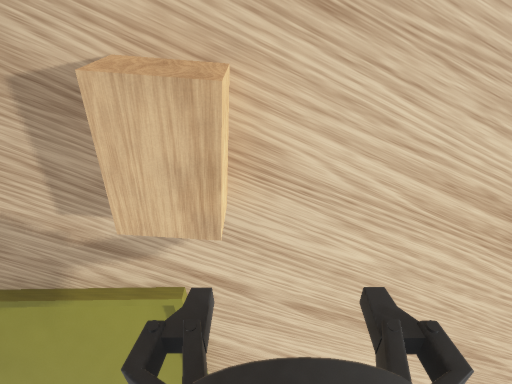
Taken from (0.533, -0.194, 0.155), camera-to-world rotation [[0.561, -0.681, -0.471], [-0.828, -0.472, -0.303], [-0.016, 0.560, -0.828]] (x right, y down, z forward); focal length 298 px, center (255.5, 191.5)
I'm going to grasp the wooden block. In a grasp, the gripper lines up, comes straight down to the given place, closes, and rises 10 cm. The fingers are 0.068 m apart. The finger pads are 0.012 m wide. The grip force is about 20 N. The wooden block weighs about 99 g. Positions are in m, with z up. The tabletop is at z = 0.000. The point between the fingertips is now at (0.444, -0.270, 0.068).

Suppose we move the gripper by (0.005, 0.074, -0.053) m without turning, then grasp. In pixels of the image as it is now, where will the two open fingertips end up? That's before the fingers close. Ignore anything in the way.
(108, 154) and (236, 152)

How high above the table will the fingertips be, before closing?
0.015 m

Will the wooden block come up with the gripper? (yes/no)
yes

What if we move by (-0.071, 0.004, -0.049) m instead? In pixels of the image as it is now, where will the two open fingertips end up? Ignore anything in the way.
(167, 286) and (264, 286)
